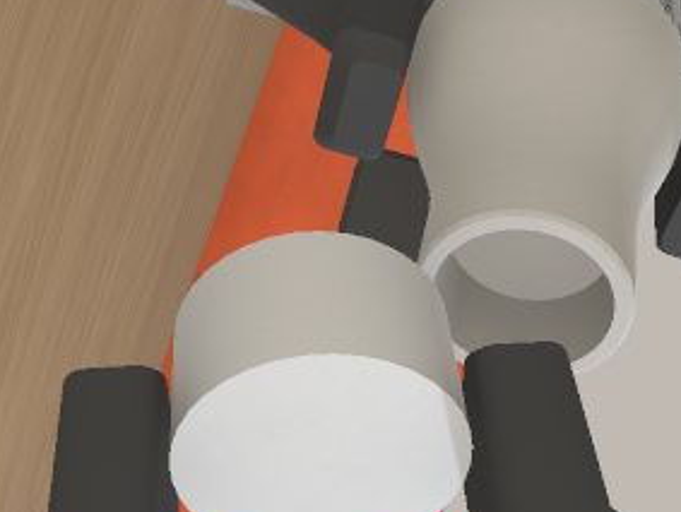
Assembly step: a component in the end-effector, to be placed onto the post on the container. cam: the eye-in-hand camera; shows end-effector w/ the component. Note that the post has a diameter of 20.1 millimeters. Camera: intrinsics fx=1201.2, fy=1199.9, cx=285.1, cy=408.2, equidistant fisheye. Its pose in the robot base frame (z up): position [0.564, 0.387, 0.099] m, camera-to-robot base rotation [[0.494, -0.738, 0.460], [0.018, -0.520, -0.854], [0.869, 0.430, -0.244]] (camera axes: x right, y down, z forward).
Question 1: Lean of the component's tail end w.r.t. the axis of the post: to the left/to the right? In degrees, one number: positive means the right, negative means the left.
15
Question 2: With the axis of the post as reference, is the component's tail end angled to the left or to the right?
Right
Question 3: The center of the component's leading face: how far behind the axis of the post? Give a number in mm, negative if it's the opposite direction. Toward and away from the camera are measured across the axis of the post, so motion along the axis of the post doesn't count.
4.0
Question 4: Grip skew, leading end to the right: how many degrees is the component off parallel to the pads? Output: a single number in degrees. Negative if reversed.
0
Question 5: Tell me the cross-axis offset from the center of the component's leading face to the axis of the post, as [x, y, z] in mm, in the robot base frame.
[5.6, 3.5, 16.8]
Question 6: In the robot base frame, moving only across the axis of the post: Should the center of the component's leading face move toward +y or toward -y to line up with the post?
+y
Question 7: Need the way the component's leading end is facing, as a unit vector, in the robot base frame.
[0.83, -0.22, -0.51]
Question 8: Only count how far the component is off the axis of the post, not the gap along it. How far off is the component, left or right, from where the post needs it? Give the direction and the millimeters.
17.6 mm left
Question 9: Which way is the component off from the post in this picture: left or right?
left
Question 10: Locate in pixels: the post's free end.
x=522, y=303
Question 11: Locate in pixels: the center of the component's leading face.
x=311, y=337
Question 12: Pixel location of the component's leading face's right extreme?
x=444, y=343
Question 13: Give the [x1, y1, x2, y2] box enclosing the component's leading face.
[174, 229, 446, 430]
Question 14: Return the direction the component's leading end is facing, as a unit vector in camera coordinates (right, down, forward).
[-0.04, -0.72, 0.69]
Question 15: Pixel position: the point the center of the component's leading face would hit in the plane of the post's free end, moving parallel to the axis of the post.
x=325, y=292
